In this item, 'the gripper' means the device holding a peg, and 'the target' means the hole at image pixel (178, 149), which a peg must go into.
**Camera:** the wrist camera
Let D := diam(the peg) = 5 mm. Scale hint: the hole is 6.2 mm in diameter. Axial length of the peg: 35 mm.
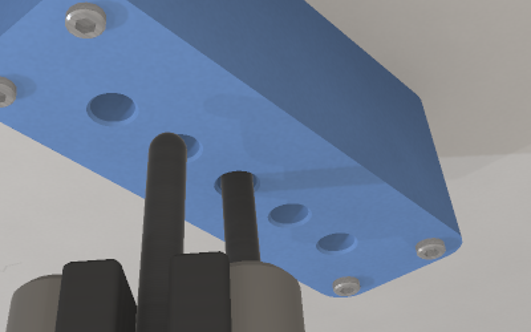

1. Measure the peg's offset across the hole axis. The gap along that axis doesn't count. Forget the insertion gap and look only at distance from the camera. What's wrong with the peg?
Too close to the camera.
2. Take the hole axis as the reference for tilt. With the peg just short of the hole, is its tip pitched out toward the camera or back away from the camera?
Out toward the camera
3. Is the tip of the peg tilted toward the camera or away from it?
toward
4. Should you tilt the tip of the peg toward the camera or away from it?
away
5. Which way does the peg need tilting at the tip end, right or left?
Left
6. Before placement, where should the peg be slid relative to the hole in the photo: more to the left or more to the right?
It should be slid more to the right.
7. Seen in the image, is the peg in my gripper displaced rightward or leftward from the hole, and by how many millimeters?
Leftward, 1.3 mm
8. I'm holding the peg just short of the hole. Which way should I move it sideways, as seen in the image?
Right.
